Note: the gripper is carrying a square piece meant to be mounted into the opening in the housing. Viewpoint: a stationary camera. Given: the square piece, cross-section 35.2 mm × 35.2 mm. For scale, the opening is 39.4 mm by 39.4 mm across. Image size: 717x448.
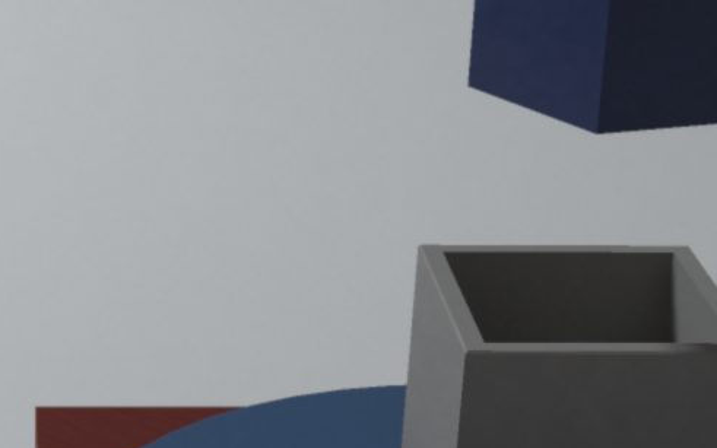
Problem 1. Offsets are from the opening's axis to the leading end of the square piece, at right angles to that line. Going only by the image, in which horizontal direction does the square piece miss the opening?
Rightward
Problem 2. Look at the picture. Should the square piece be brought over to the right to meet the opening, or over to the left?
left
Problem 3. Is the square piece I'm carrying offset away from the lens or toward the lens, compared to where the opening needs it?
It's offset toward the lens.
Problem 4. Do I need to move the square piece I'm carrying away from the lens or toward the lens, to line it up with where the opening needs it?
I need to move it away from the lens.
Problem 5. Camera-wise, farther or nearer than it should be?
Nearer
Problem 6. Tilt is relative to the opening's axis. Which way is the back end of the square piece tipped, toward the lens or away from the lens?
Away from the lens
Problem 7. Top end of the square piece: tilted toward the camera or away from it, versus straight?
Away
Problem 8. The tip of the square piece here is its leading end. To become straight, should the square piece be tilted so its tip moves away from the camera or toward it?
It should be tilted so its tip moves away from the camera.
